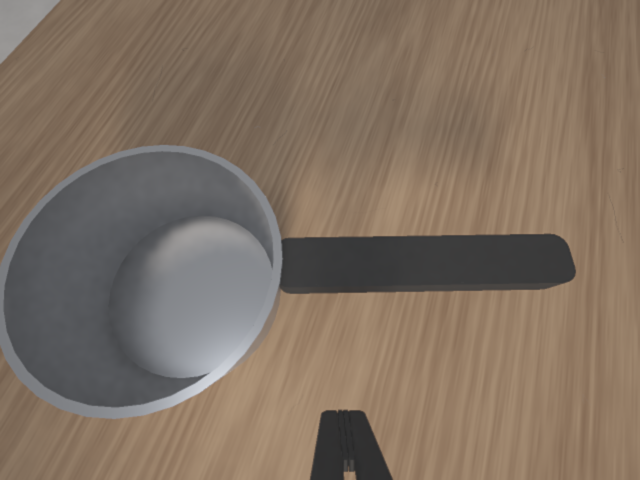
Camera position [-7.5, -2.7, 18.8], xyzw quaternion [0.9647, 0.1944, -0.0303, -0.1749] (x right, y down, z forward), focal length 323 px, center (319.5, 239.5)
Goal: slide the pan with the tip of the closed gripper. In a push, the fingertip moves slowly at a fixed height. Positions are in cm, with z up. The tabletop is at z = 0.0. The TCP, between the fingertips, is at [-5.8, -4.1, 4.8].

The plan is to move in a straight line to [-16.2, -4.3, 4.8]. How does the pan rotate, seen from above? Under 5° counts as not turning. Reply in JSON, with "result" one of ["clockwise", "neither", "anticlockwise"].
{"result": "clockwise"}

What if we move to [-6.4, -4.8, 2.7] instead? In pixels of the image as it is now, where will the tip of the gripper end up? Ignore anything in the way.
[320, 417]

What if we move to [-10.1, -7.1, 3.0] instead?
[218, 439]
